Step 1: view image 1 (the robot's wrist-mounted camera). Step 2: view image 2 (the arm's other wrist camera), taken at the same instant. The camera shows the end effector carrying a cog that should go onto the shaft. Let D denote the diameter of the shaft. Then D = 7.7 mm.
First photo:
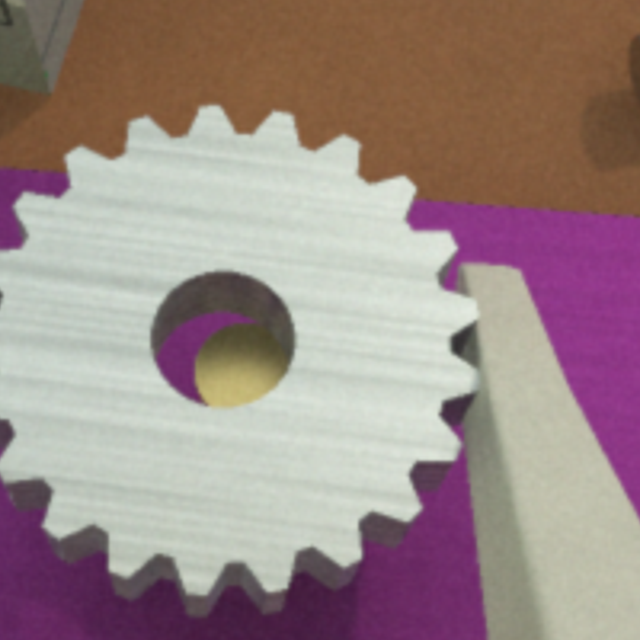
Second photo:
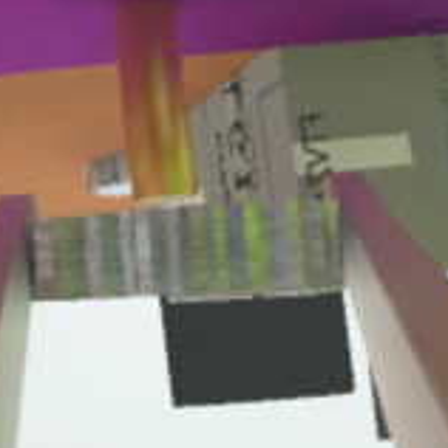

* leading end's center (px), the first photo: (221,376)
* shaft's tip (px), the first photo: (245,370)
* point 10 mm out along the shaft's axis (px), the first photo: (242,328)
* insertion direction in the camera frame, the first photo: [0.04, 0.32, 0.95]
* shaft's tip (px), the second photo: (165,199)
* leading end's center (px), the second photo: (182,216)
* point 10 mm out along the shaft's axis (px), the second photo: (175,284)
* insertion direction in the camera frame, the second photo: [-0.12, -0.98, 0.16]
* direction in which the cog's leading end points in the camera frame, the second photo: [-0.08, -0.98, 0.16]
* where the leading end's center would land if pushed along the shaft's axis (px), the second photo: (179,196)
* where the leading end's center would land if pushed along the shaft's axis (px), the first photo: (222,385)
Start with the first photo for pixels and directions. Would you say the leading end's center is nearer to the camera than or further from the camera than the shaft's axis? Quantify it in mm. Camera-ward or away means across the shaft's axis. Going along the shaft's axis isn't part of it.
1.0 mm nearer
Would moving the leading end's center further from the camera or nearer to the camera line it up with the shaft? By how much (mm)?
1.0 mm further
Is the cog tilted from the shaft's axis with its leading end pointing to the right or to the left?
left
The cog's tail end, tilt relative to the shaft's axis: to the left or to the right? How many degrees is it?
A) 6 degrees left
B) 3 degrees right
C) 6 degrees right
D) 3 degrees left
B
